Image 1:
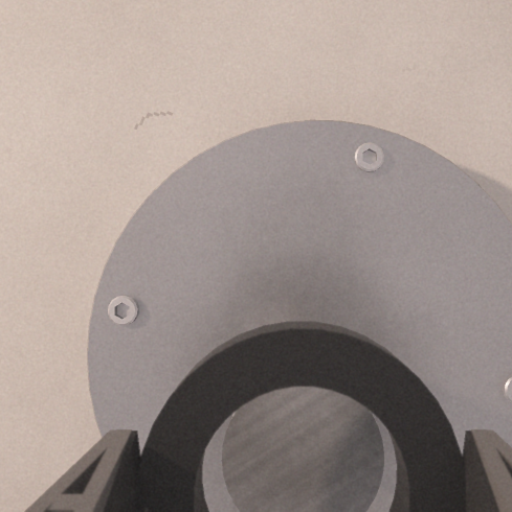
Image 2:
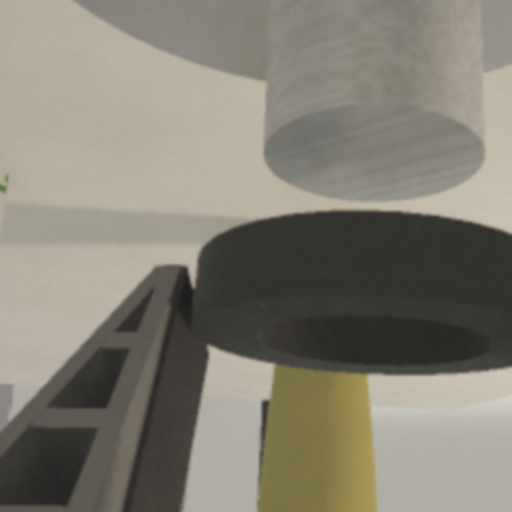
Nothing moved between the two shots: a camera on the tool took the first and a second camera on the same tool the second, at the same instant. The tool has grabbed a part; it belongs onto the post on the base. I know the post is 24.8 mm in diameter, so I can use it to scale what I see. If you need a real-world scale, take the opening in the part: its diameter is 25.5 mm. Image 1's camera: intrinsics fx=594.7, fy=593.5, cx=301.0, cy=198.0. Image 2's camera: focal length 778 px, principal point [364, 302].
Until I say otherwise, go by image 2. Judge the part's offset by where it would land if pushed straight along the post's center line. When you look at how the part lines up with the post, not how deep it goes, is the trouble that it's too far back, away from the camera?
Yes
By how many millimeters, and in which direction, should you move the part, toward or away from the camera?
2.5 mm toward the camera
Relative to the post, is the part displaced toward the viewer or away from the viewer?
Away from the viewer
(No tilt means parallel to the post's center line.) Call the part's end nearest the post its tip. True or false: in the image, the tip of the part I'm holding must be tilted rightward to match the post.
False
